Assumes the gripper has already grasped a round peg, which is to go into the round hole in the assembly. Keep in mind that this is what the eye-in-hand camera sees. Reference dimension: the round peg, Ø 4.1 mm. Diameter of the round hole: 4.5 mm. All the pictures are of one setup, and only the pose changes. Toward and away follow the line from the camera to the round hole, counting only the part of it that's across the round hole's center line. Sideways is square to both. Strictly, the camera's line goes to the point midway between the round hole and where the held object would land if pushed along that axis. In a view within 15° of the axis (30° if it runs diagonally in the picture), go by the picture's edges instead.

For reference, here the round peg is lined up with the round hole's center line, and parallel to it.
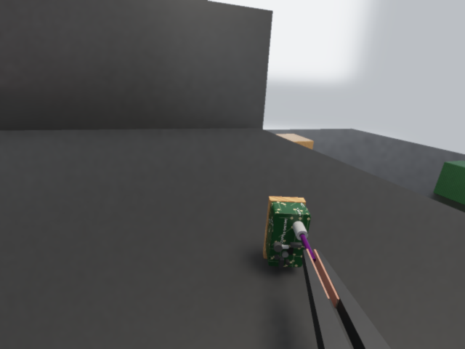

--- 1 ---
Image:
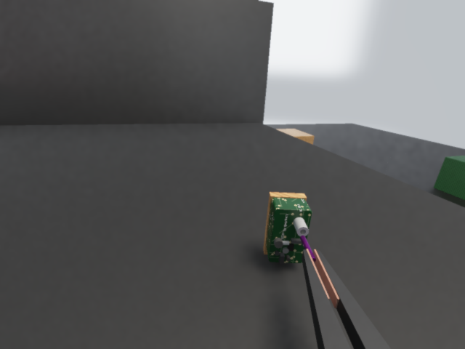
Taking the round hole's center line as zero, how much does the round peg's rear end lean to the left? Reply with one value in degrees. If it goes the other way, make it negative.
-2

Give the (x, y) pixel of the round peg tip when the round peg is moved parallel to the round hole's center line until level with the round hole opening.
(302, 236)

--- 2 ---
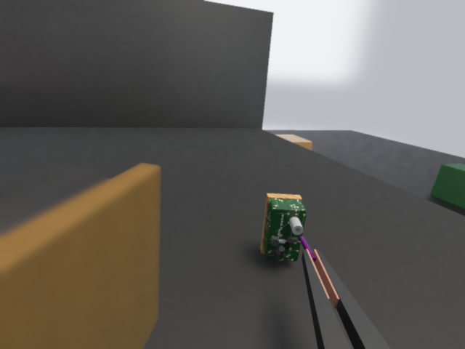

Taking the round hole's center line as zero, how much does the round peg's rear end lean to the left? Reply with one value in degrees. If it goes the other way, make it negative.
-4

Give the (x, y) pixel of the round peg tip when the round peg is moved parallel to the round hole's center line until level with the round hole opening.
(297, 230)

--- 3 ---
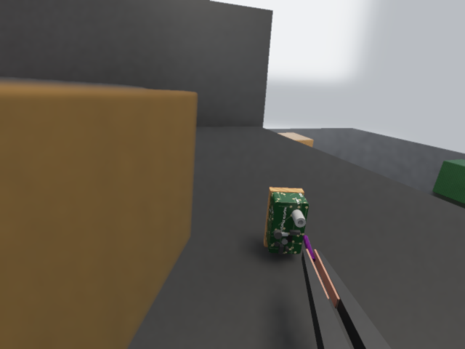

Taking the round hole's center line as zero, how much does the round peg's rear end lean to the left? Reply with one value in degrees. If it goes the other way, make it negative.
+4

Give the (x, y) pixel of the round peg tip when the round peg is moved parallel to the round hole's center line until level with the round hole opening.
(300, 226)

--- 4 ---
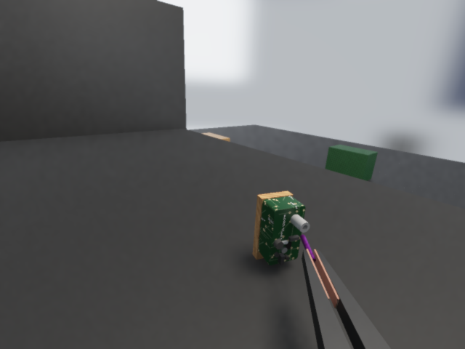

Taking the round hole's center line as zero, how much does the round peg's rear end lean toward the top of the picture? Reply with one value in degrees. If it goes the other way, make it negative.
-15

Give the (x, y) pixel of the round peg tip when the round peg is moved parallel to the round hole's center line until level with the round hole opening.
(299, 233)

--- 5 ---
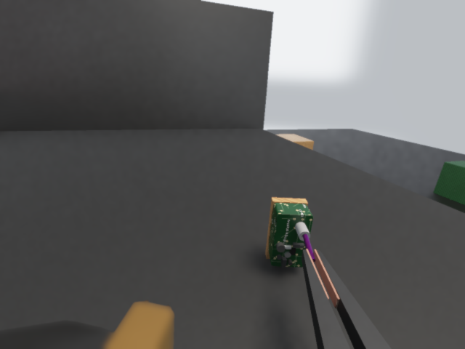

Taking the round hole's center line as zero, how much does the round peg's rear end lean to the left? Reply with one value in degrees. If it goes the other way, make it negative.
+5

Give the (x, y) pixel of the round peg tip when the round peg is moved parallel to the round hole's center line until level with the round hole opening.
(304, 233)

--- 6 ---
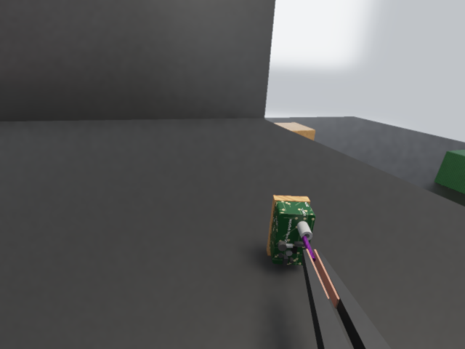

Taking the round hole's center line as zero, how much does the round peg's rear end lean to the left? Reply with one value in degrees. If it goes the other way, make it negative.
0

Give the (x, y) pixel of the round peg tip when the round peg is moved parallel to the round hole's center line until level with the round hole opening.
(303, 235)

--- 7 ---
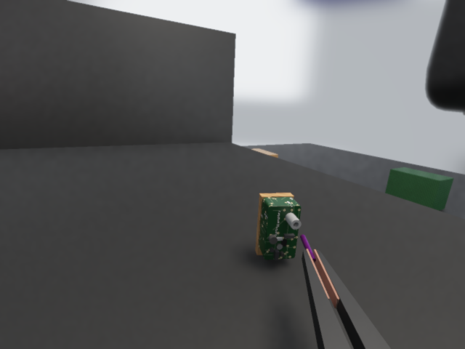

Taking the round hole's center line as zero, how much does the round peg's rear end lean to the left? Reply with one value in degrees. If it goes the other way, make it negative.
+10

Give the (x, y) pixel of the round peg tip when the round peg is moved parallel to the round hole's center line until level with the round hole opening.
(294, 226)
